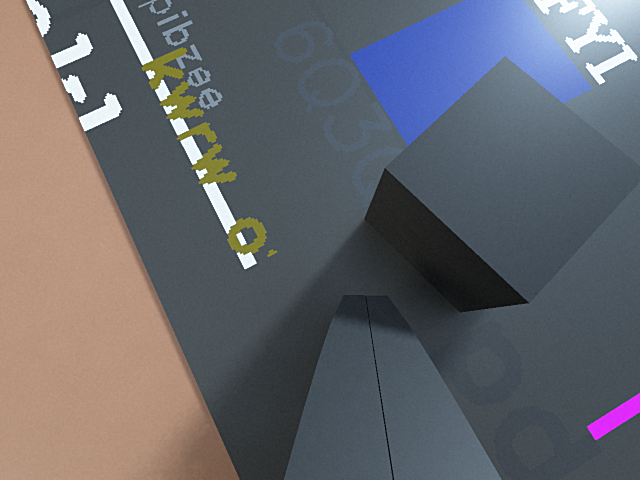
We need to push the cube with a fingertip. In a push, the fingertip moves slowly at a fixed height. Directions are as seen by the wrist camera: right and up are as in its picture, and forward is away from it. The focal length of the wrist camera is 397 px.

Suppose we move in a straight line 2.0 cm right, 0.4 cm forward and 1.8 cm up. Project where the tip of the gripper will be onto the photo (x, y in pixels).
[443, 237]

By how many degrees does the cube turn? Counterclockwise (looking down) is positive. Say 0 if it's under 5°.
0

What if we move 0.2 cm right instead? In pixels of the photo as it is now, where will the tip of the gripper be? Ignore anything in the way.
[372, 315]
